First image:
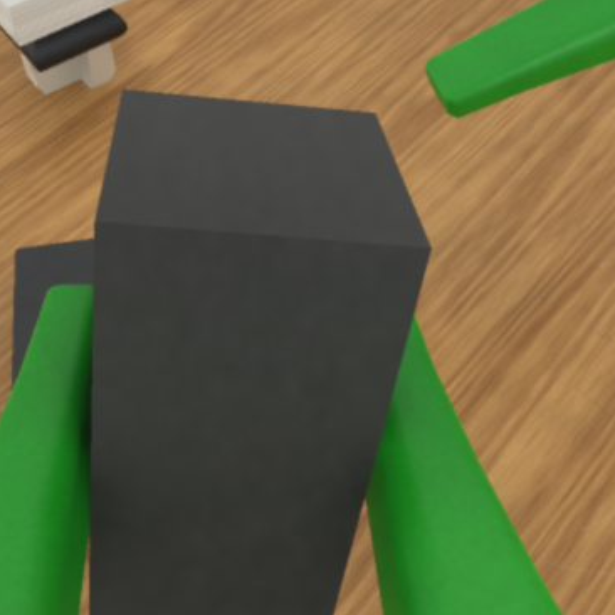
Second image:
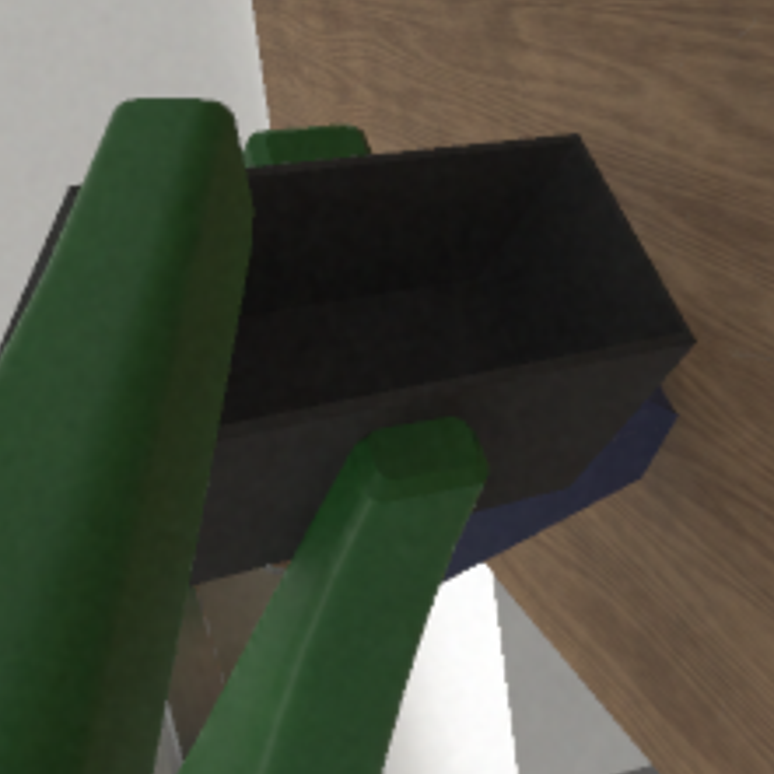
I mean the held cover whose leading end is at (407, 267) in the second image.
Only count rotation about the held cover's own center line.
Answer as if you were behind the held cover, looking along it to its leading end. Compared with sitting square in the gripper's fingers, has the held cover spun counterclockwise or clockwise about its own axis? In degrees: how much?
clockwise, 6 degrees
